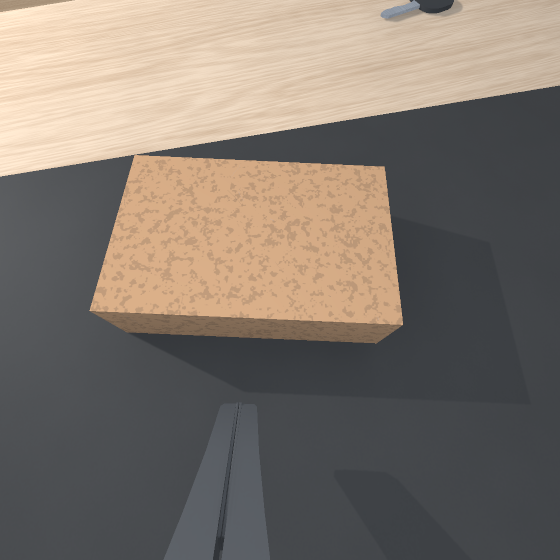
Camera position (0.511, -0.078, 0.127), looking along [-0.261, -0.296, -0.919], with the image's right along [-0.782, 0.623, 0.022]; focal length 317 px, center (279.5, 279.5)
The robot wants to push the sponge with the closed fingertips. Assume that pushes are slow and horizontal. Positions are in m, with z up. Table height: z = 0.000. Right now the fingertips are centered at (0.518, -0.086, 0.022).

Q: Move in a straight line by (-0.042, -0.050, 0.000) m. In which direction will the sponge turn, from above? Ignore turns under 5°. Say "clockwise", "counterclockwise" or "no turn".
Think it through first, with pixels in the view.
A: The push goes from (239, 409) to (253, 226).
In the view, it goes mostly up.
The center of mass is at (255, 249). Projected to the push's height, it's at (254, 238).
The push's line passes through the center of mass.
Pushing up, through the center of mass, slides it with almost no turn.
Answer: no turn

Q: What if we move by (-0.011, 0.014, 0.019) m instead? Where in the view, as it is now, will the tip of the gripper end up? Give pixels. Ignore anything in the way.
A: (302, 423)

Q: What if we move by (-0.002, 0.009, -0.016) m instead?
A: (263, 428)

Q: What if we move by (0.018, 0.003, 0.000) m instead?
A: (192, 460)
